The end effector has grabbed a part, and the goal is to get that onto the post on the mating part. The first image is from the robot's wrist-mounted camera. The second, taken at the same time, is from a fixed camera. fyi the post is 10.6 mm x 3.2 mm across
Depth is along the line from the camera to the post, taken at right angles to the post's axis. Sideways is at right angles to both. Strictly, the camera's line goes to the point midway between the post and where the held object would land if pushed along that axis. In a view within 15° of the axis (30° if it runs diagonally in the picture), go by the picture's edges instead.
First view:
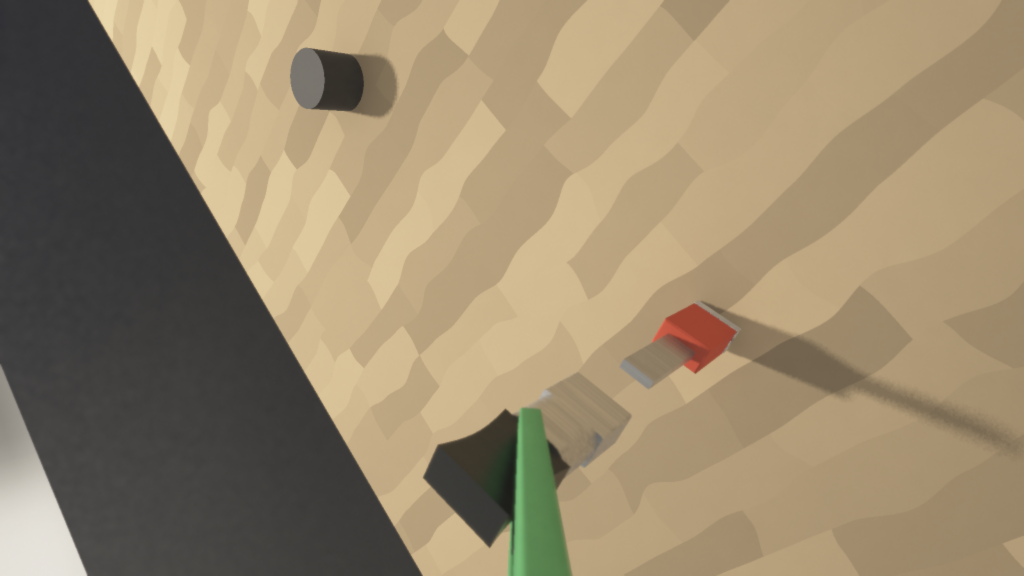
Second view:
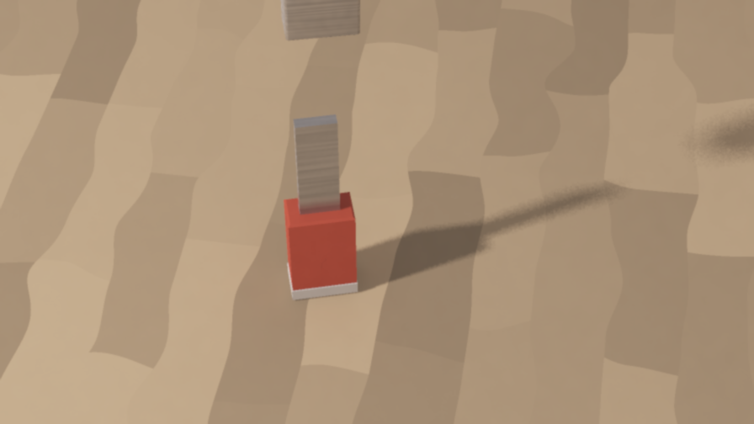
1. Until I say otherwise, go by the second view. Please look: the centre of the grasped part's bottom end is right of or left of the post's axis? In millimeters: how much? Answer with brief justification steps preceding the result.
Leading end at (320, 25), post at (315, 121)
Gap along the axis ≈ 28.4 mm
Pushed straight on, it lands at (324, 114)
Its miss has a component of 9.0 px right
Scale that way ≈ 4.04 px/mm
Offset = 9.0 / 4.04 = 2.2 mm
Answer: right, 2.2 mm

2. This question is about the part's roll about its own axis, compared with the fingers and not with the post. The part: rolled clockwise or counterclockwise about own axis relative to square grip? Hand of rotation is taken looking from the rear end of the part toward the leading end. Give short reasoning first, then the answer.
Across its leading end, its midline runs from (283, 28) to (357, 22)
Square in the fingers, that would run from (287, 36) to (352, 14)
So it's rolled about 22° clockwise
Answer: clockwise

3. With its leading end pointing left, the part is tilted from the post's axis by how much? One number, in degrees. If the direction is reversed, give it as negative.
1

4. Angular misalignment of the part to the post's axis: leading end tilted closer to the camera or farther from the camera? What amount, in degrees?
closer, 2°

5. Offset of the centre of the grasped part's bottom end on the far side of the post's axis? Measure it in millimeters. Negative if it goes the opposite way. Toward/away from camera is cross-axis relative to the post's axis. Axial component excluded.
2.4
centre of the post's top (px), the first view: (636, 374)
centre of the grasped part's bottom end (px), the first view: (596, 407)
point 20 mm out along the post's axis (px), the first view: (601, 396)
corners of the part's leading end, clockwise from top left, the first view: (577, 370), (633, 415), (614, 444), (561, 399)
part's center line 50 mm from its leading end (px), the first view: (464, 494)
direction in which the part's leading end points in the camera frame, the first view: [0.59, -0.16, 0.79]
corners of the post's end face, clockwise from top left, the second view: (293, 119), (335, 114), (337, 123), (294, 127)
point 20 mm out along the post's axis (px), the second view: (312, 59)
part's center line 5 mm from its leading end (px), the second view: (320, 8)
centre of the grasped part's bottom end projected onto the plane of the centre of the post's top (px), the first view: (646, 373)
